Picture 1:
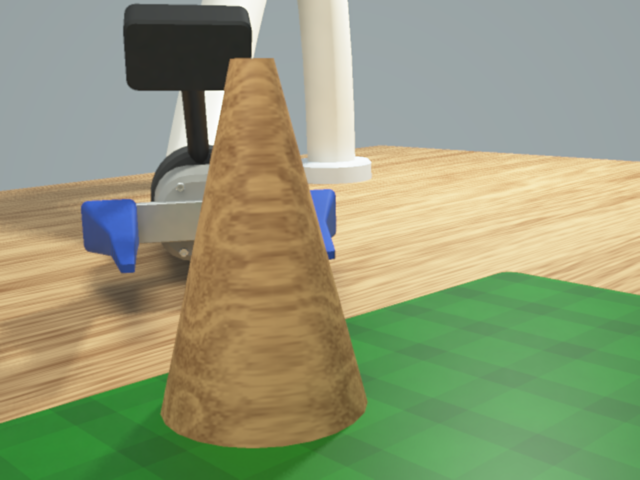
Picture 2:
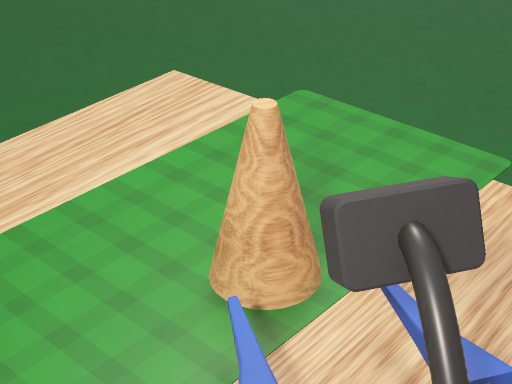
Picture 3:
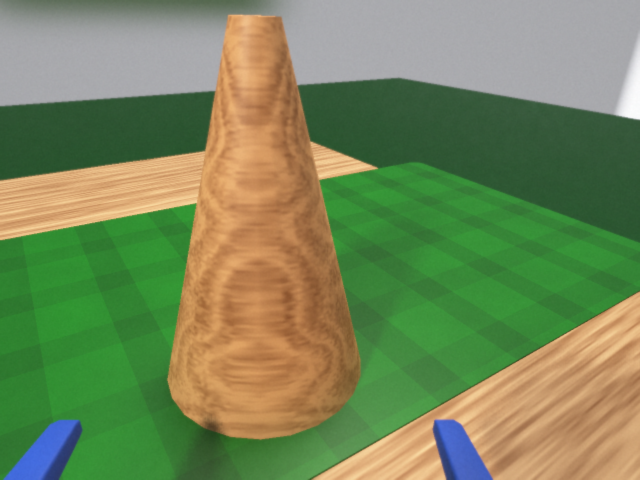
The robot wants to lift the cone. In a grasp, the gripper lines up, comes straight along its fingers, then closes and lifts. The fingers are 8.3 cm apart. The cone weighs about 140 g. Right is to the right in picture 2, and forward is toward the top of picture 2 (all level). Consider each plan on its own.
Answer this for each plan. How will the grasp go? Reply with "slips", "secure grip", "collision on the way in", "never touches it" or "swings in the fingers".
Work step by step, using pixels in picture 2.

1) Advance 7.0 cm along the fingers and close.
Open fingertips: (209, 232) and (330, 211)
Their height above the table: 3.9 cm
Way in: clear.
The fingers overlap it by 3.2 cm from their tips.
Width at the pads: 5.7 cm
Once gripped, the pads press on it about 15° from head-on.
Weight: about 140 g
Center of mass: (265, 226)
The pads can hold that.
Answer: secure grip

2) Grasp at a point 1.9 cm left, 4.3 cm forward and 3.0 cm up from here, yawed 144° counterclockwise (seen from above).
Open fingertips: (209, 190) and (338, 214)
Their height above the table: 6.9 cm
Way in: clear.
The fingers overlap it by 3.9 cm from their tips.
Width at the pads: 4.2 cm
Once gripped, the pads press on it about 15° from head-on.
Weight: about 140 g
Center of mass: (265, 226)
The pads can hold that.
Answer: secure grip
